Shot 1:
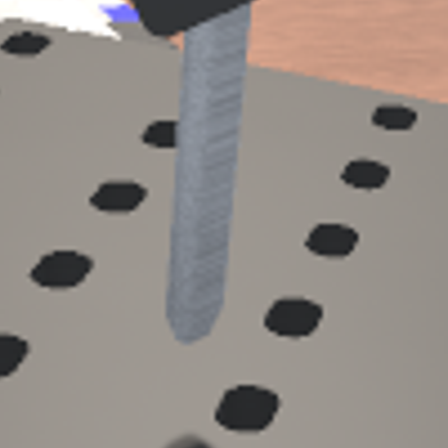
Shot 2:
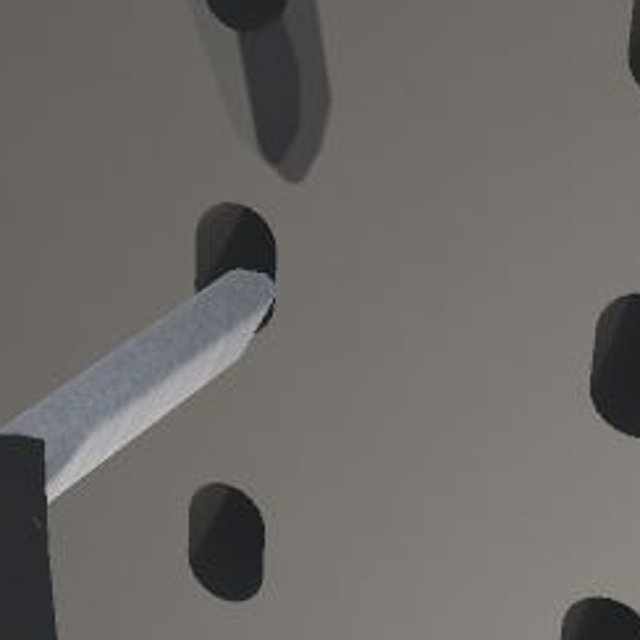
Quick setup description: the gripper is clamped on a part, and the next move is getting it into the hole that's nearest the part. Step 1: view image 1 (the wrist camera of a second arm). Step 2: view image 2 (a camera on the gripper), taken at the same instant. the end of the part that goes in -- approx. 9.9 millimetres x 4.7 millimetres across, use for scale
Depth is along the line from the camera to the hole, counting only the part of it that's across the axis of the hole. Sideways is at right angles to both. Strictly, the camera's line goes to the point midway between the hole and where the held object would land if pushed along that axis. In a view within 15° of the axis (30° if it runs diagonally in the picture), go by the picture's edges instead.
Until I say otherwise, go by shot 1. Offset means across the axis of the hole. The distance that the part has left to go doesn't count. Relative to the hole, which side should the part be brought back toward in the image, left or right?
Right

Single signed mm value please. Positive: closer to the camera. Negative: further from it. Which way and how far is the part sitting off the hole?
2

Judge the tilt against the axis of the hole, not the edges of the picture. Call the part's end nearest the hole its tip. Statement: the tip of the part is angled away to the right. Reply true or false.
false

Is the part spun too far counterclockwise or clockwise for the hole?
Clockwise

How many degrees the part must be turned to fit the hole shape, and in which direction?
25° counterclockwise

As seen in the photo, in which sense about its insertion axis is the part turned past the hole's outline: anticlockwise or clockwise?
clockwise
